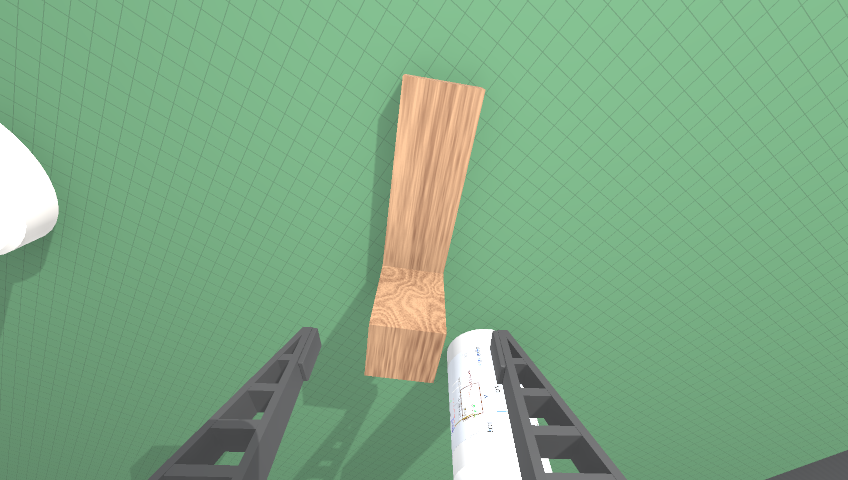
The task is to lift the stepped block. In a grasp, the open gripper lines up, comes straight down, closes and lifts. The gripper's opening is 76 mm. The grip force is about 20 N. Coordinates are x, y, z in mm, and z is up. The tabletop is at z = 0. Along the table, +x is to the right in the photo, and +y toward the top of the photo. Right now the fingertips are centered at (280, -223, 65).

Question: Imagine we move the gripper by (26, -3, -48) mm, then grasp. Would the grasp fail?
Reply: Yes

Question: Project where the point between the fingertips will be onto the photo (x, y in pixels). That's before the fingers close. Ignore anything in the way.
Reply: (456, 277)

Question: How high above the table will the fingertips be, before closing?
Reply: 17 mm

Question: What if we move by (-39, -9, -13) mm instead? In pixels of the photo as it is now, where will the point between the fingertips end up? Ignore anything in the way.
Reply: (328, 328)

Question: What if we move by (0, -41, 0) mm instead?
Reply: (407, 394)

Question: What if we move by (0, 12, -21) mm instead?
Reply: (407, 287)

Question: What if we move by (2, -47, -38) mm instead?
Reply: (415, 343)

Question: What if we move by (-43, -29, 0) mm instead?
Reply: (320, 377)

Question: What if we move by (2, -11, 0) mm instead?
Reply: (410, 354)

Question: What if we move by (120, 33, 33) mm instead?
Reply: (801, 351)

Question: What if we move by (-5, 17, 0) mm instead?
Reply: (391, 309)
